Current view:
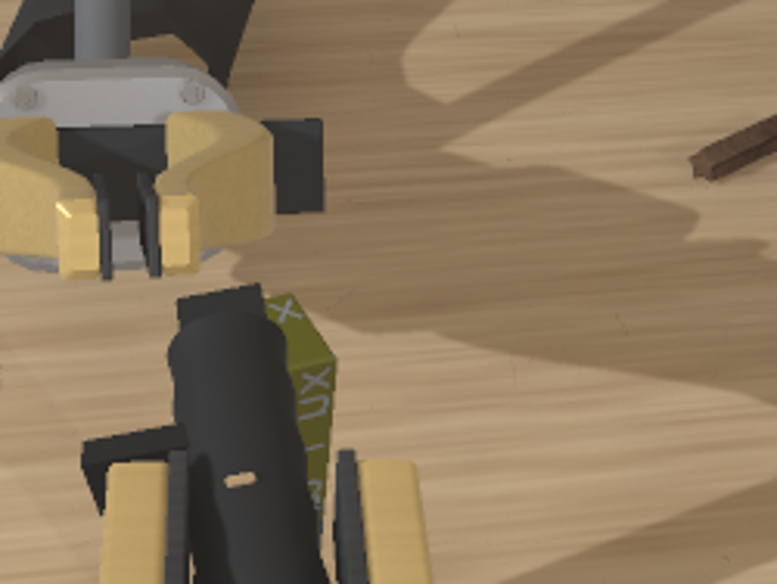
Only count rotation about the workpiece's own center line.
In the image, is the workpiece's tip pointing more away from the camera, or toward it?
away
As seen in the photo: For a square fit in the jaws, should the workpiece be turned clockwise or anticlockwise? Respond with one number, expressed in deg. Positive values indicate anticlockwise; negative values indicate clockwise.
-9
